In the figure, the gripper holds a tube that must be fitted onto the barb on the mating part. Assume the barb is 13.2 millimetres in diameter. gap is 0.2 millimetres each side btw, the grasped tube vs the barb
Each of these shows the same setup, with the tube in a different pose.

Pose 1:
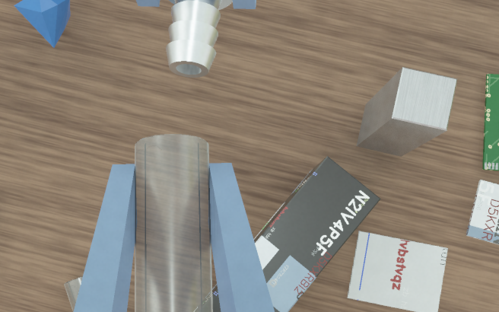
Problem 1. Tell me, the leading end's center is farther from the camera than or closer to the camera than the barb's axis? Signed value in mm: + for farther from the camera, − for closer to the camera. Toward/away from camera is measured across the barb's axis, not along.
-1
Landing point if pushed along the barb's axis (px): [181, 67]
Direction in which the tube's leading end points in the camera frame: [-0.01, -0.98, 0.20]

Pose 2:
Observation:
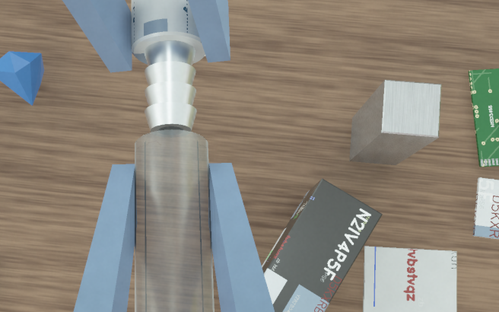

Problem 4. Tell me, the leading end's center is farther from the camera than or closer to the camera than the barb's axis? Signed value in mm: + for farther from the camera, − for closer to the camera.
2
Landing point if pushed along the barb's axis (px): [171, 133]
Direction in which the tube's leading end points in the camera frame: [-0.02, -0.95, 0.30]

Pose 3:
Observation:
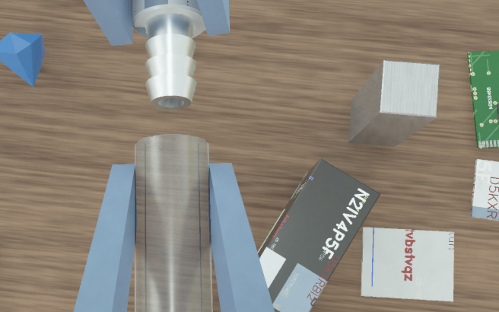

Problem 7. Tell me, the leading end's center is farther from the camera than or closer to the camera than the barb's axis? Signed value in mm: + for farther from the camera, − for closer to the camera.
0
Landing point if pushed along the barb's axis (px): [171, 102]
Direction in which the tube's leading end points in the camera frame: [-0.01, -0.98, 0.20]

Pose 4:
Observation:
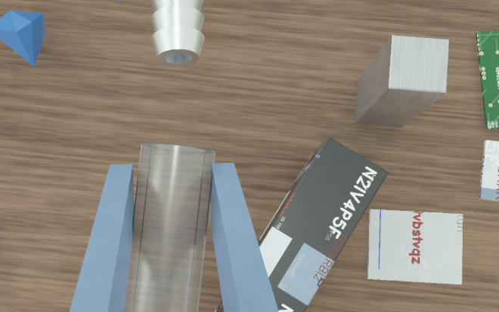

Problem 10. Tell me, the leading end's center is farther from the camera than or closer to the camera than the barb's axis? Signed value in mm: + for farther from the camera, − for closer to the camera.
6
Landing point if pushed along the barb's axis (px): [177, 69]
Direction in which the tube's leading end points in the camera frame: [0.11, -0.99, 0.01]

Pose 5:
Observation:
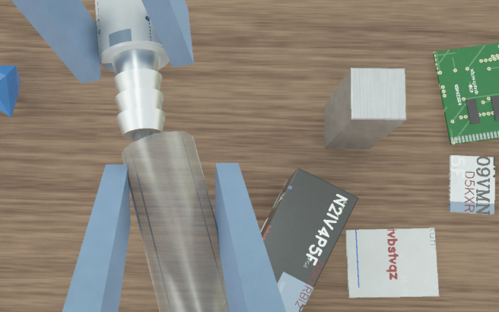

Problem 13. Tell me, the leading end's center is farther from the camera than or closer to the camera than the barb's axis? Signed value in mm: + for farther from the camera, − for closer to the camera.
-6
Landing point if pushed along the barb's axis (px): [155, 125]
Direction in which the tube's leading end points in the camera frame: [-0.24, -0.94, 0.23]

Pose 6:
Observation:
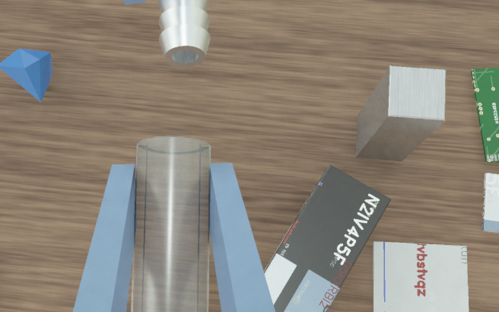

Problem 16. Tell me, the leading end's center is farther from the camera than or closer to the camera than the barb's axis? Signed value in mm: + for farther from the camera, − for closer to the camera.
5
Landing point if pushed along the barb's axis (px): [172, 67]
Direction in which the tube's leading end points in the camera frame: [0.02, -0.99, 0.16]

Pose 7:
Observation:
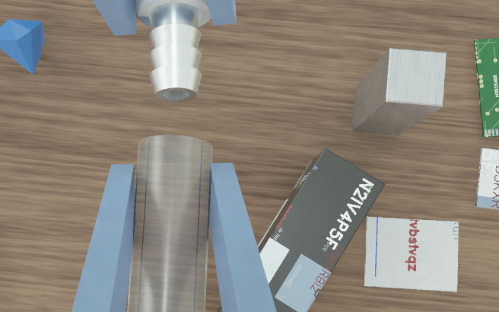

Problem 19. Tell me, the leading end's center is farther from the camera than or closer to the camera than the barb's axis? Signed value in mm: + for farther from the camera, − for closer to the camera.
4
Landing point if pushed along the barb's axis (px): [175, 100]
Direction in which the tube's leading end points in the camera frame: [0.06, -0.98, 0.19]

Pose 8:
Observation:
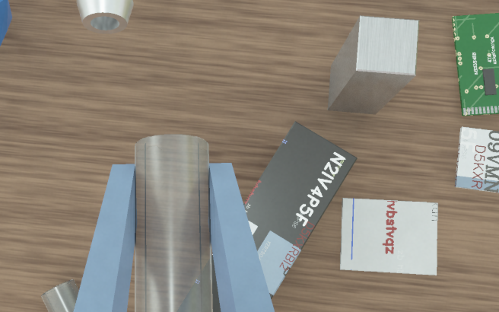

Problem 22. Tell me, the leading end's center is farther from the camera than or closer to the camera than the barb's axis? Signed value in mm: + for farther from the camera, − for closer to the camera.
17
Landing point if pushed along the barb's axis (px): [170, 56]
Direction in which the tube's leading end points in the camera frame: [-0.01, -0.98, 0.20]
